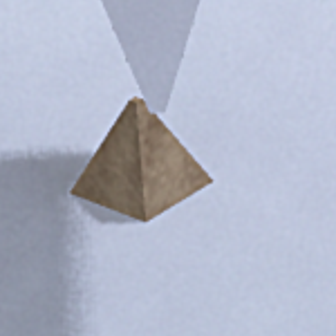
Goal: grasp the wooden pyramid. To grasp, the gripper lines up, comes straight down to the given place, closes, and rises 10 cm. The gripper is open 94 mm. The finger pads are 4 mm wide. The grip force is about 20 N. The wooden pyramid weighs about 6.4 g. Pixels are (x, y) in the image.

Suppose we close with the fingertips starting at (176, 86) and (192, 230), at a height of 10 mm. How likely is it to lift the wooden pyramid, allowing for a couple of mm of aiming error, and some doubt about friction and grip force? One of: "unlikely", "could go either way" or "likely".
unlikely
